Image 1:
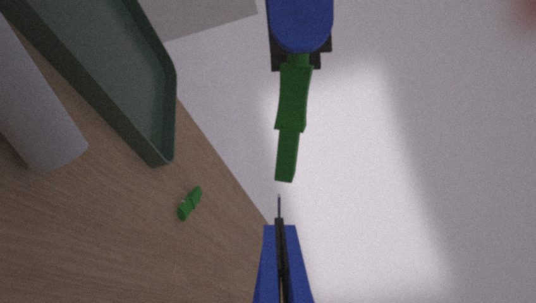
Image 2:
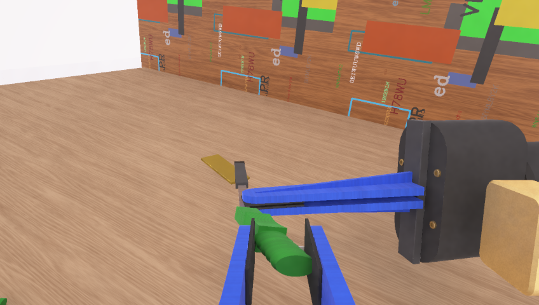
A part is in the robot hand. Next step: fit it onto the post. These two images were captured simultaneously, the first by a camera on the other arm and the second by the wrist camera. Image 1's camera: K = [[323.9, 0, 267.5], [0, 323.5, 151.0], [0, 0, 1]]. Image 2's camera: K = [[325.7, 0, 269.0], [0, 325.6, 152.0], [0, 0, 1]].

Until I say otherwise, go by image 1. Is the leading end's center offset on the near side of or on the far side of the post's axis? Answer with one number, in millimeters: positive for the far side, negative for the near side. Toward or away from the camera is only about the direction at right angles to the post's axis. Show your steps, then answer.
Image 1: leading end at [285, 176], post at [279, 195]
Image 2: leading end at [245, 213], post at [245, 212]
Let g be the gap along the axis, d the offset away from image 1's camera, and s the offset to the right in image 1
s ≈ 2.4 mm
In image 1 it looks 7.4 mm out along the axis: 0.97 g + 0.25 d = 7.4
In image 2 it looks 0.3 mm across the axis (right is positive): -0.99 d + 0.14 s = 0.3
Solving: g = 7.6 mm, d = 0.0 mm
Answer: 0.0

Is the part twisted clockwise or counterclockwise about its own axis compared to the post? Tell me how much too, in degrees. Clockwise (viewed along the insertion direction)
Clockwise, 11°

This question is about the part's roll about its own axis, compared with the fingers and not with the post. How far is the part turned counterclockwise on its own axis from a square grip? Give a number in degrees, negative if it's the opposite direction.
-10

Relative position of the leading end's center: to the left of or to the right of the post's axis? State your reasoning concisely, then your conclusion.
Leading end at [285, 176], post at [279, 195]
Gap along the axis ≈ 7.7 mm
Pushed straight on, it lands at [284, 195]
Its miss has a component of 6.0 px right
Scale that way ≈ 2.49 px/mm
Offset = 6.0 / 2.49 = 2.4 mm
Answer: Right

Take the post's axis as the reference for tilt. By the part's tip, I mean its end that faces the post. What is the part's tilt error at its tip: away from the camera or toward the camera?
The tip is off by 11° away from the camera.
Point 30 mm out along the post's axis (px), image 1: [279, 120]
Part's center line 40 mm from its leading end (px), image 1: [296, 74]
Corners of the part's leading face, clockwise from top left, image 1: [279, 170], [295, 173], [291, 183], [273, 180]
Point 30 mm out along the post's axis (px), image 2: [247, 234]
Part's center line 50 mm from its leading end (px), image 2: [276, 245]
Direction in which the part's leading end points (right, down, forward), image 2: [-0.31, -0.07, 0.95]
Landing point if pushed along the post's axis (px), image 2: [245, 208]
